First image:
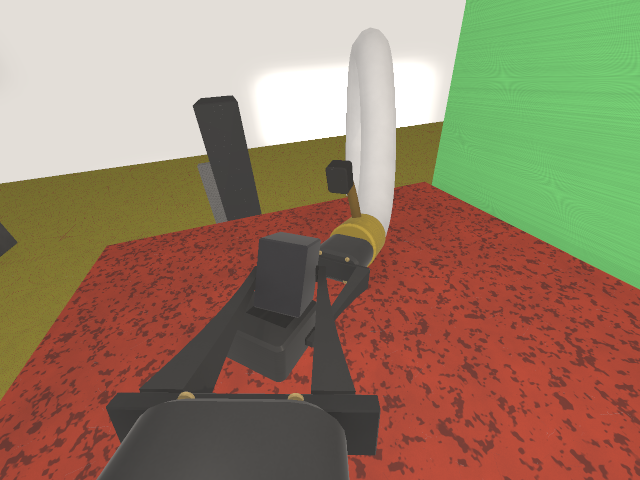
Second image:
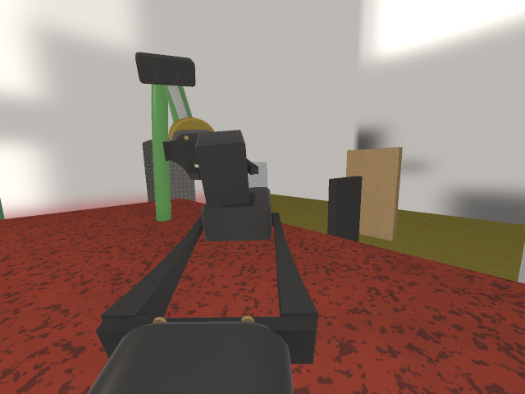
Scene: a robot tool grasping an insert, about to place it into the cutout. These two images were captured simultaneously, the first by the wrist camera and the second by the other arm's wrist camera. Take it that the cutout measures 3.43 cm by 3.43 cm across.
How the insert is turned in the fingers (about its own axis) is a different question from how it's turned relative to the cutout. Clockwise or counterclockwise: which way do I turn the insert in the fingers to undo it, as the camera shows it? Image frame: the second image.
counterclockwise
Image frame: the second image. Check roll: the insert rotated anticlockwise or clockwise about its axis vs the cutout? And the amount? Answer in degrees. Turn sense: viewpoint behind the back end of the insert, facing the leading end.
Anticlockwise, 10.5 deg
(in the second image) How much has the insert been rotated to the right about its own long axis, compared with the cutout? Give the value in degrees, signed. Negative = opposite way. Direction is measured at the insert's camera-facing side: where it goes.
10.5
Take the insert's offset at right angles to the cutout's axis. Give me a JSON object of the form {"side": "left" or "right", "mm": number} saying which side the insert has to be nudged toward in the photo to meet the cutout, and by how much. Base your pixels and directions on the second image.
{"side": "right", "mm": 5.7}
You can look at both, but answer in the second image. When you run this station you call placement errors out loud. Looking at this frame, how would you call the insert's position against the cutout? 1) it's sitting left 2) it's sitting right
1
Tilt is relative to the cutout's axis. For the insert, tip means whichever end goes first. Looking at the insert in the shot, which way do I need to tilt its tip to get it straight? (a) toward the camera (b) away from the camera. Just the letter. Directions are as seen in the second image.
a
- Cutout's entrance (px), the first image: [278, 306]
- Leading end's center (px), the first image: [285, 303]
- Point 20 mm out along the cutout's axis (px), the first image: [277, 284]
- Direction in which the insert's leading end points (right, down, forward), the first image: [-0.13, 0.97, 0.19]
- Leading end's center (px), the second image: [228, 194]
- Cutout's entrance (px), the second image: [235, 199]
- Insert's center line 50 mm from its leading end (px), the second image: [220, 137]
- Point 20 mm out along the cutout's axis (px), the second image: [233, 177]
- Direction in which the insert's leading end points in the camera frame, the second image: [0.03, 0.83, 0.55]
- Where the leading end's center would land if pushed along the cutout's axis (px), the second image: [228, 199]
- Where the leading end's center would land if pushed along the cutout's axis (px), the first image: [285, 308]
